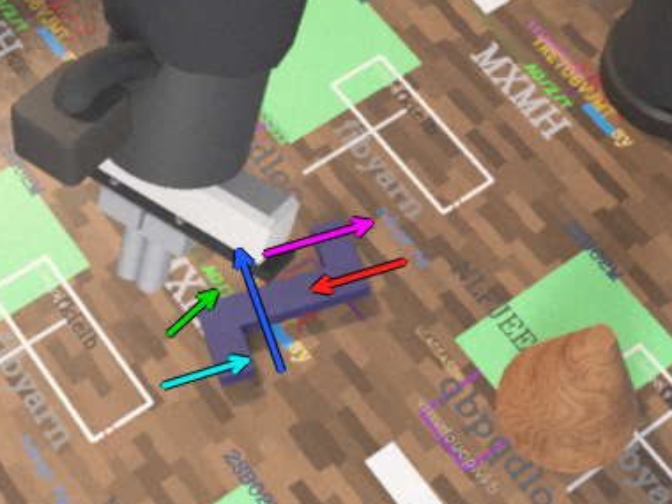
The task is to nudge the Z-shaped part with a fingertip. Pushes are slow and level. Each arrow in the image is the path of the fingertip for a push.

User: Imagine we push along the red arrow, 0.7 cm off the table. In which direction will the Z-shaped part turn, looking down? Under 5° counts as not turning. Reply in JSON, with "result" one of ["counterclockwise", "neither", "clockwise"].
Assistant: {"result": "neither"}

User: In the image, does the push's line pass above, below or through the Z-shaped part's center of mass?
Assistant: Through it

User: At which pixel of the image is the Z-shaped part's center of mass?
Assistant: (283, 300)

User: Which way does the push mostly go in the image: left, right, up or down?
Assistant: left

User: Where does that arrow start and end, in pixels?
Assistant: From (403, 261) to (315, 288)
